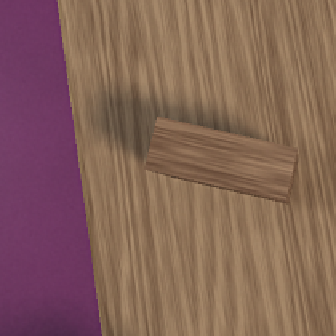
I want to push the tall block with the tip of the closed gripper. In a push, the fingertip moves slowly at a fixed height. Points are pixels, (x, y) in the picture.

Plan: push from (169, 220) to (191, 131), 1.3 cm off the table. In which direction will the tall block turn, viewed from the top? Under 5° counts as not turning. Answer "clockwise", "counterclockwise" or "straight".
clockwise
